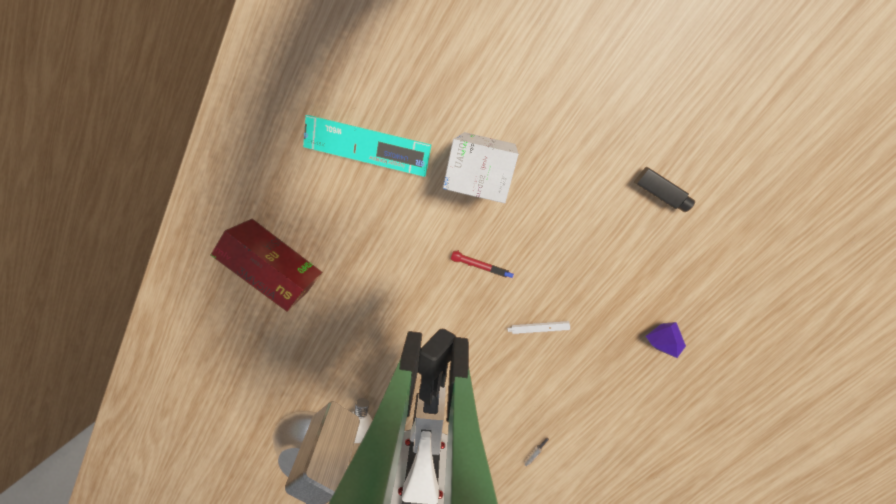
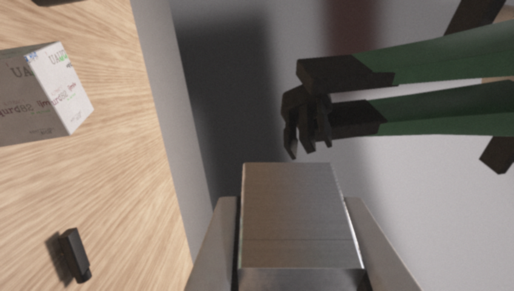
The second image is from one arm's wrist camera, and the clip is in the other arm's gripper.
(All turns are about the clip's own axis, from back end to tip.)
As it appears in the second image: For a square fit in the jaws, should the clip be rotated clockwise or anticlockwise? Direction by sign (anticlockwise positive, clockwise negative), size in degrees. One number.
-28.6

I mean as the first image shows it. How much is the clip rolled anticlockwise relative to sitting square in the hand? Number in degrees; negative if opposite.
-28.6

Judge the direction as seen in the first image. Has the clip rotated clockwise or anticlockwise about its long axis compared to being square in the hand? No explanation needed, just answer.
Clockwise
